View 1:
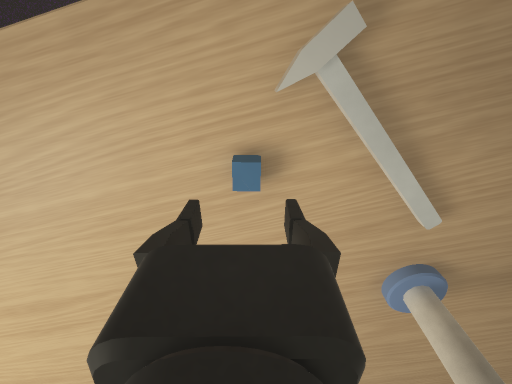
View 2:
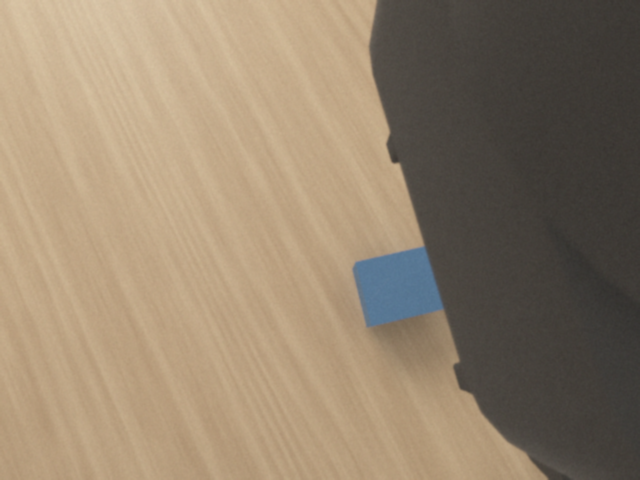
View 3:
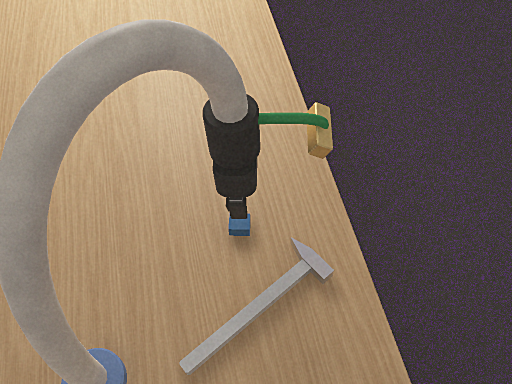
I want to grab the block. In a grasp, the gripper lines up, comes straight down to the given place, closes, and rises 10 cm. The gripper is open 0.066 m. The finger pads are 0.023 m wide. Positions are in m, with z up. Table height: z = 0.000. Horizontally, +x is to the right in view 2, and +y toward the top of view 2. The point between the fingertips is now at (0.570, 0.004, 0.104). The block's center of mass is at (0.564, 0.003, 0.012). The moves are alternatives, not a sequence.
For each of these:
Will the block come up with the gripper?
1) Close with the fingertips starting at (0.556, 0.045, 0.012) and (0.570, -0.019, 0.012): Yes.
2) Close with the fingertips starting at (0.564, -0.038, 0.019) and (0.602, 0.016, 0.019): No.
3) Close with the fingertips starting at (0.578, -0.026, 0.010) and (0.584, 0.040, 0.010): Yes.
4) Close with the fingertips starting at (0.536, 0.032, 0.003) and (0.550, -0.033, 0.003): Yes.
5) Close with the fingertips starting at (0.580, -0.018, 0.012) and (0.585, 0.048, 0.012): Yes.
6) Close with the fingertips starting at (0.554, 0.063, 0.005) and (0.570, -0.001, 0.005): No.
